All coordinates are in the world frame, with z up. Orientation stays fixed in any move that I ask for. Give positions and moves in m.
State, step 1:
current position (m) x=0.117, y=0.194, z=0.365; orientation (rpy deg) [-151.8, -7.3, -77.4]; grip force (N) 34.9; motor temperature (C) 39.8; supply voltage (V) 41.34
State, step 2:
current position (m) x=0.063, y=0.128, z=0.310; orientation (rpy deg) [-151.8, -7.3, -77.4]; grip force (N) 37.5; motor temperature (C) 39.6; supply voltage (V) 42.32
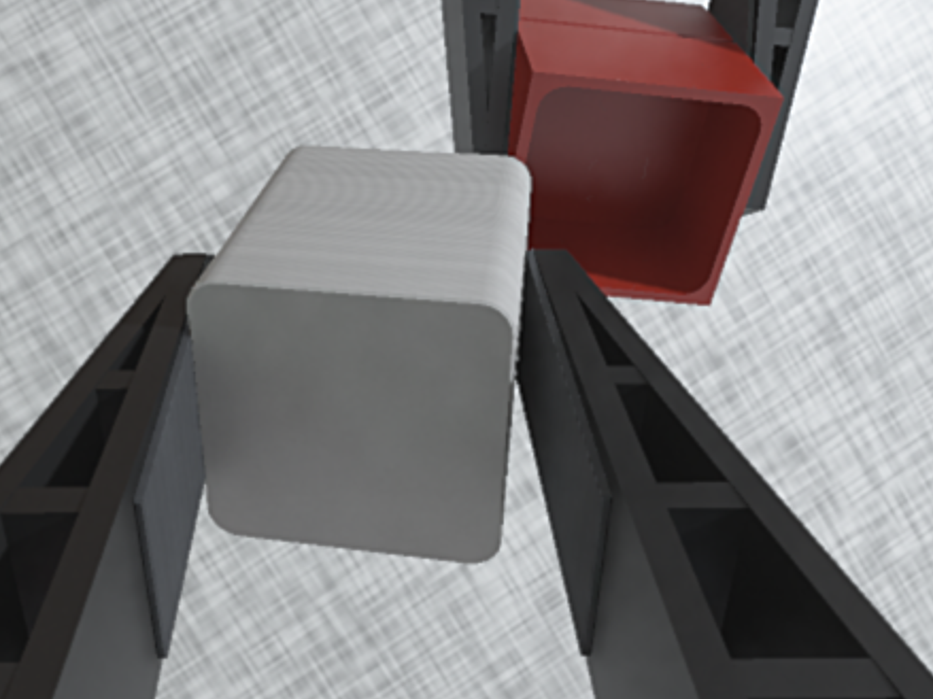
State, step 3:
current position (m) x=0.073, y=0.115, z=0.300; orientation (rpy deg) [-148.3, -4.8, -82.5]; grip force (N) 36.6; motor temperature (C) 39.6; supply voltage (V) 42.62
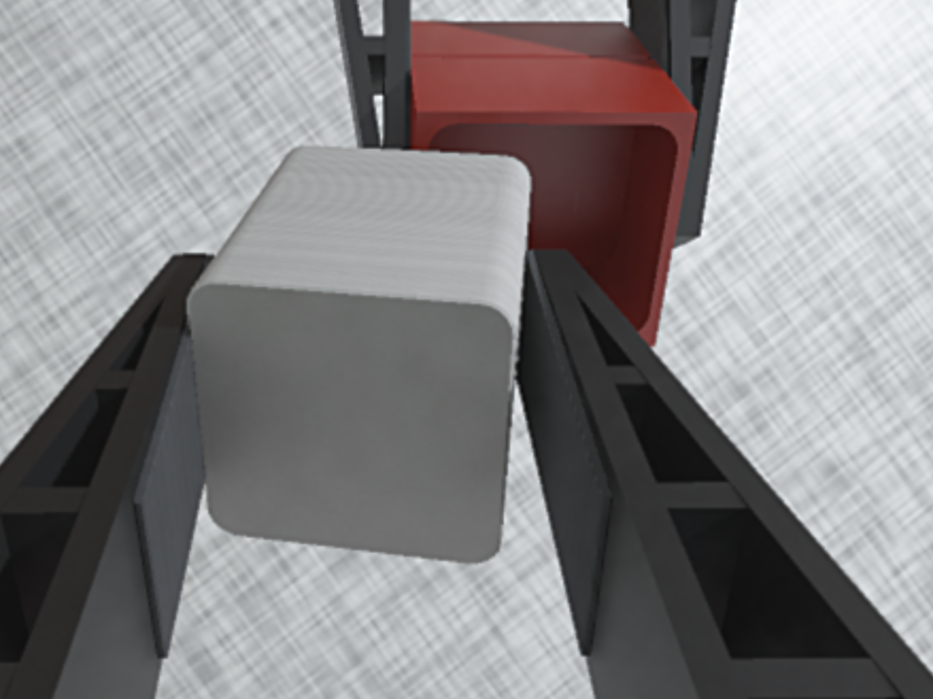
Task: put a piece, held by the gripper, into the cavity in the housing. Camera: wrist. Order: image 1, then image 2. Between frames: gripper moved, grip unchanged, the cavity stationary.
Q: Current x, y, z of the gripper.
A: x=0.073, y=0.115, z=0.300

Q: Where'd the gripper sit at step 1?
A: x=0.117, y=0.194, z=0.365

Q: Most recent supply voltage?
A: 42.62 V

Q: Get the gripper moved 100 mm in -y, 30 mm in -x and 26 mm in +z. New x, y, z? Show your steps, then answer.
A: Now at x=0.073, y=0.115, z=0.300
Move by x=-0.030, y=-0.100, z=0.026
x: 0.073 - 0.030 = 0.043
y: 0.115 - 0.100 = 0.015
z: 0.300 + 0.026 = 0.326
Answer: x=0.043, y=0.015, z=0.326
